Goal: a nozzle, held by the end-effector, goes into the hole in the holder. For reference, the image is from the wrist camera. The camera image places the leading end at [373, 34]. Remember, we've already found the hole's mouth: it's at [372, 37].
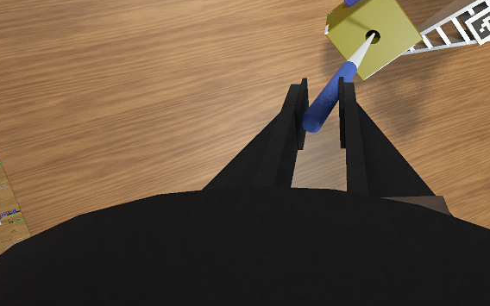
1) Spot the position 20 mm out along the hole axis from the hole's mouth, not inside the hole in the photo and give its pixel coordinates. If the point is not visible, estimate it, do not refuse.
[376, 49]
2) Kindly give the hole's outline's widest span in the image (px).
15
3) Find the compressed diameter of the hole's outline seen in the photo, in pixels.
14
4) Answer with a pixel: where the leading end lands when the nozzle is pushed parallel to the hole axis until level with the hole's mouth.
[373, 32]
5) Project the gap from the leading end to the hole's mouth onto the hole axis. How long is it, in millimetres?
2.4 mm
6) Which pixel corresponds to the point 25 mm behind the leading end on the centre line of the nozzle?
[362, 49]
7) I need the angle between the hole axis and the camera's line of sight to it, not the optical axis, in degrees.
18
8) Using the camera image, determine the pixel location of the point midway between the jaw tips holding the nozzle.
[324, 94]
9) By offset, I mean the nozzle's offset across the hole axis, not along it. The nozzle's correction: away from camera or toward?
Away from the camera.
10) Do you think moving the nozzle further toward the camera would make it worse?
Yes
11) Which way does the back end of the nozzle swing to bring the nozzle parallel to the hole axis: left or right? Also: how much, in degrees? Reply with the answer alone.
17° right
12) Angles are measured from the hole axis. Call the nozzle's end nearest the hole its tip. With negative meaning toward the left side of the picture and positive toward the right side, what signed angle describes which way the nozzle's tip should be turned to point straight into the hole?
-17°
